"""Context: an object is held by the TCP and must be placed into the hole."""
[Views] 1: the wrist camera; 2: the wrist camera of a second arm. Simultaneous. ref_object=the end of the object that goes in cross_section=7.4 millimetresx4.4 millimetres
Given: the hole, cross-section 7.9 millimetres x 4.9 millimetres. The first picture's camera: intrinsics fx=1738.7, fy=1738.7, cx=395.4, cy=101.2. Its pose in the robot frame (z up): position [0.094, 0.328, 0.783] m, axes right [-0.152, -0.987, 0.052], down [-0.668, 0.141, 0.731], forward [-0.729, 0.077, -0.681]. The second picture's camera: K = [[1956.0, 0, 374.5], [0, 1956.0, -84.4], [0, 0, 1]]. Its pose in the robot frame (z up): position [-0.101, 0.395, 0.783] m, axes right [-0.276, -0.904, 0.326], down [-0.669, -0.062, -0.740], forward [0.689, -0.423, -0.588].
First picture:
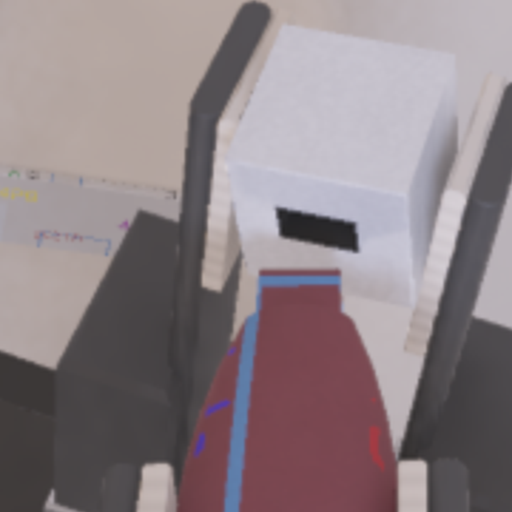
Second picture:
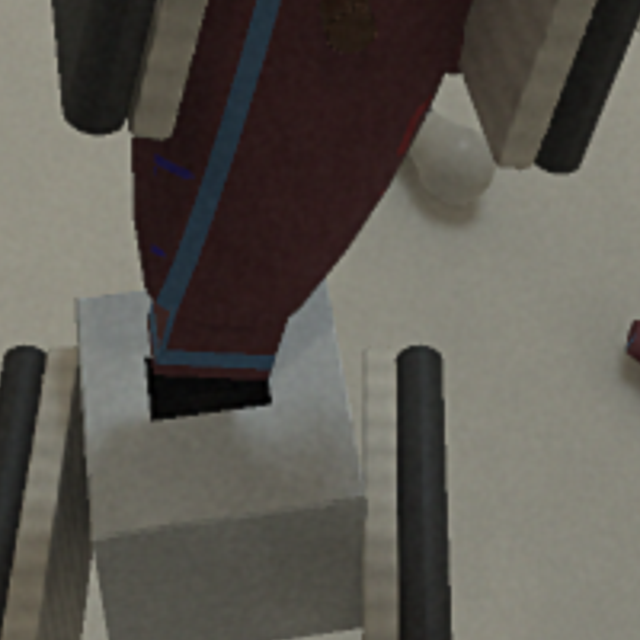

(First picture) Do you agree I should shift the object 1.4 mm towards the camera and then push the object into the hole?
Not yet. Tilt the object's rear end 12° left and 15° away from the camera, pivoting on its leading end. Then make that move, and guide it straight in.
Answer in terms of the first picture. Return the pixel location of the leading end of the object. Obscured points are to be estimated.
(301, 285)
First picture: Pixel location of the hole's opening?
(317, 230)
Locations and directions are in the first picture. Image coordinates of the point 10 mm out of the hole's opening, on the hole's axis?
(284, 317)
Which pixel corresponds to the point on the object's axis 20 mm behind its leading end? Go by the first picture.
(291, 457)
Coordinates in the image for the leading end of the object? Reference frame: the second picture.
(206, 352)
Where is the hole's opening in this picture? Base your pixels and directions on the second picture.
(207, 380)
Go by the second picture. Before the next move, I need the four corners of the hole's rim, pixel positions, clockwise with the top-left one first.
(144, 357), (262, 341), (272, 404), (150, 421)
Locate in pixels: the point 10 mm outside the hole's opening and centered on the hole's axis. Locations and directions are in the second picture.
(200, 290)
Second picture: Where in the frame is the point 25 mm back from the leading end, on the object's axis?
(301, 34)
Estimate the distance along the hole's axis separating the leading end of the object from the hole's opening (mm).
5.4 mm
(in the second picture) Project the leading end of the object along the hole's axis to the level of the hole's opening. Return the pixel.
(209, 399)
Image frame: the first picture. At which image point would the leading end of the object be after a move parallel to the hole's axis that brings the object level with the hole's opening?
(318, 239)
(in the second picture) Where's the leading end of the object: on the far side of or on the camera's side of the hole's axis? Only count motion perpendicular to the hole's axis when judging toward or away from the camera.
Camera's side
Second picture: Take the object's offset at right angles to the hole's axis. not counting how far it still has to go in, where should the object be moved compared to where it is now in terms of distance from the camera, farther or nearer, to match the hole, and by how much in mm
farther, 1.4 mm
